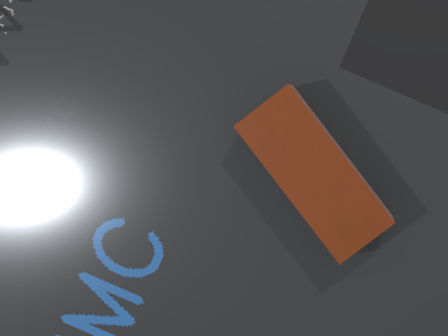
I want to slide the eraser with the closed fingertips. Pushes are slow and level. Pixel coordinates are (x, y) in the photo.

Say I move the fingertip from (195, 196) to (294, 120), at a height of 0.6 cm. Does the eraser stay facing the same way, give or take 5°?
No
